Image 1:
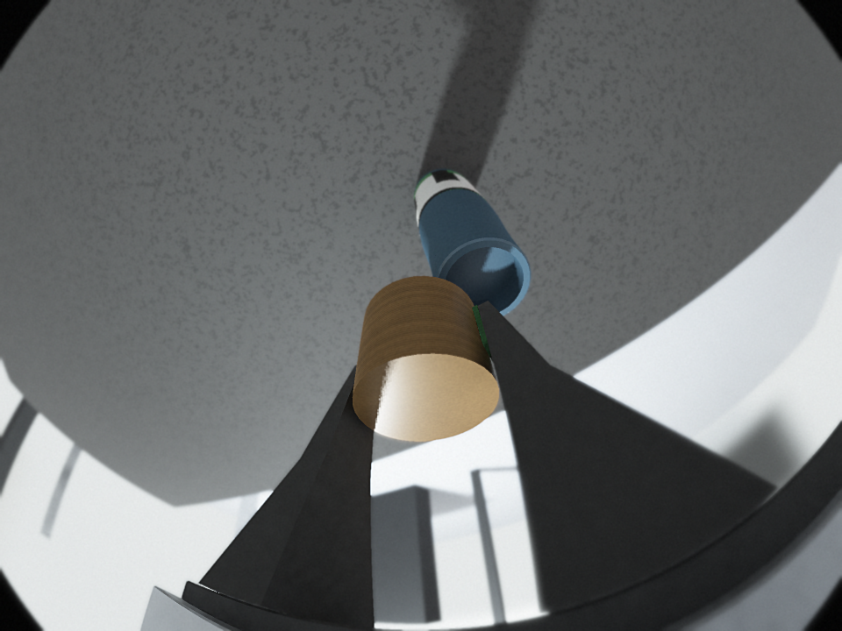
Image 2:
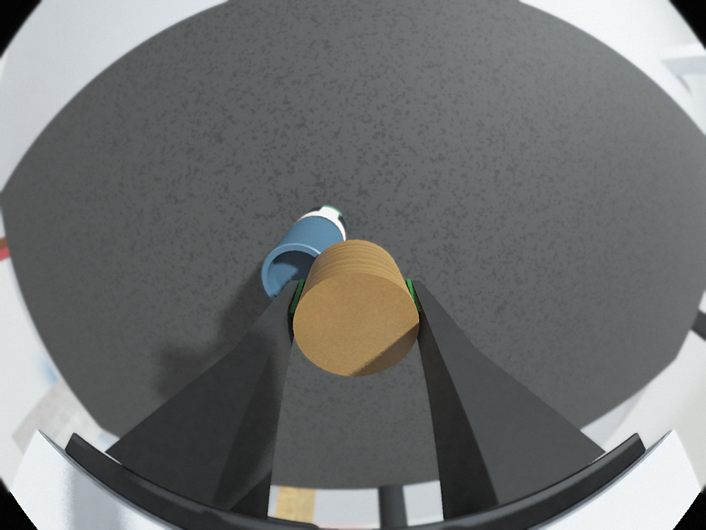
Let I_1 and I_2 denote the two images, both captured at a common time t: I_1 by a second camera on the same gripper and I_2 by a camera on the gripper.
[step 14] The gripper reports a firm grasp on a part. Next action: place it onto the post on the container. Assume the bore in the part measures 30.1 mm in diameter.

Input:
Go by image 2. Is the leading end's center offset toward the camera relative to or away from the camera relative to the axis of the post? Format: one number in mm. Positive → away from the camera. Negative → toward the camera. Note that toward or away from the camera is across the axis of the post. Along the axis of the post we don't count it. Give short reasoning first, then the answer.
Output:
Image 2: leading end at [354, 284], post at [296, 280]
Image 1: leading end at [420, 324], post at [485, 284]
Let g be the gap along the axis, d the offset away from image 2's camera, and s the offset to the right in image 2
s ≈ 21.5 mm
In image 2 it looks -8.3 mm out along the axis: 0.45 g + 0.87 d - 0.21 s = -8.3
In image 1 it looks 2.9 mm out along the axis: 0.57 g - 0.8 d - 0.19 s = 2.9
Solving: g = 3.6 mm, d = -6.2 mm
=> -6.2

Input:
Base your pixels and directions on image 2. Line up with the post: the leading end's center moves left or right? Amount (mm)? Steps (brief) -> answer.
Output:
Leading end at [354, 284], post at [296, 280]
Gap along the axis ≈ 3.5 mm
Pushed straight on, it lands at [354, 280]
Its miss has a component of 56.3 px right
Scale that way ≈ 2.61 px/mm
Offset = 56.3 / 2.61 = 21.6 mm
=> Left, 21.6 mm

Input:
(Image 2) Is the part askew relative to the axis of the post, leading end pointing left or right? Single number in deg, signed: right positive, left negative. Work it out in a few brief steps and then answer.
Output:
Leading end at [354, 284]
20 mm back along its center line: [355, 312]
If it were straight, that would be at [354, 312]
The difference has a component of 1.2 px right
At about 3.32 px/mm, that's 1.2 / 3.32 = 0.4 mm
Its back end leans asin(0.4 / 20) = 1° that way, so its leading end points left
=> -1

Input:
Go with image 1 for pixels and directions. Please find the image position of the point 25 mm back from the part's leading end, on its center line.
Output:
[425, 389]

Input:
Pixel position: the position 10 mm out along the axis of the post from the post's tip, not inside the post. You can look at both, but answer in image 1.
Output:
[493, 303]

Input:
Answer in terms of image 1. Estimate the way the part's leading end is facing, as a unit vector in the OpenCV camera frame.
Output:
[-0.05, -0.61, 0.79]

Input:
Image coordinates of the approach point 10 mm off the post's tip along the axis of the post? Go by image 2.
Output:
[290, 291]

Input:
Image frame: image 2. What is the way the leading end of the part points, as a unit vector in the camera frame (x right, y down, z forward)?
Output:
[-0.02, -0.37, 0.93]

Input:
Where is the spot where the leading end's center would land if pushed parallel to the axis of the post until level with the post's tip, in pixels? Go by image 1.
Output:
[419, 317]

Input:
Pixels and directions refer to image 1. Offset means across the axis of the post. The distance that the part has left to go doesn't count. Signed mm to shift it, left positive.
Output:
-21.7 mm

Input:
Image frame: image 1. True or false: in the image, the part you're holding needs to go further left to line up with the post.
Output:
False
